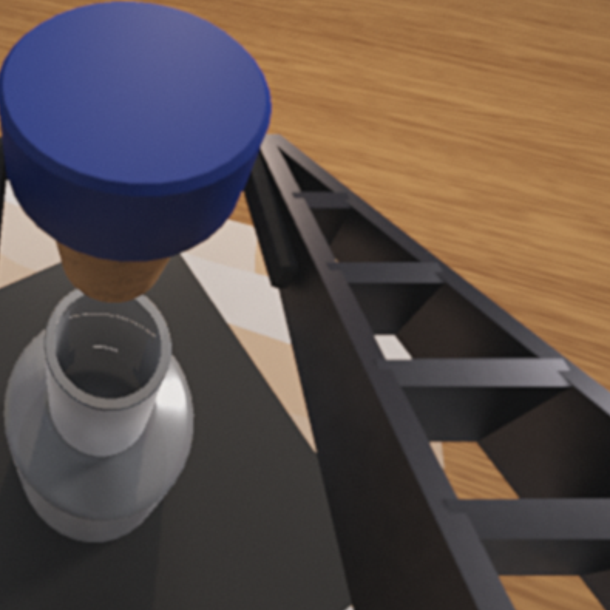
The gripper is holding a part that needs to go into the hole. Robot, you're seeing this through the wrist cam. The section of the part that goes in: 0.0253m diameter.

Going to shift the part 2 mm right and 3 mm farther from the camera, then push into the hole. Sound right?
Not yet. That move goes the wrong way. Shift the part 2 mm right and 3 mm closer to the camera. Then slide it straight in.
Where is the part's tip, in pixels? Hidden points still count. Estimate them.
(111, 254)
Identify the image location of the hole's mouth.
(107, 341)
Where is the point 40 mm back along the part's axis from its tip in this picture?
(128, 111)
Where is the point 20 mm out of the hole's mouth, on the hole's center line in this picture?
(112, 305)
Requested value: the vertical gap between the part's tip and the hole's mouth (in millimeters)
36 mm
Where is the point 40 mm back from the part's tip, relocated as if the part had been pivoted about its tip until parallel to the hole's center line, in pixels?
(128, 111)
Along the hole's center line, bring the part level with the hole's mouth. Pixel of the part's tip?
(102, 327)
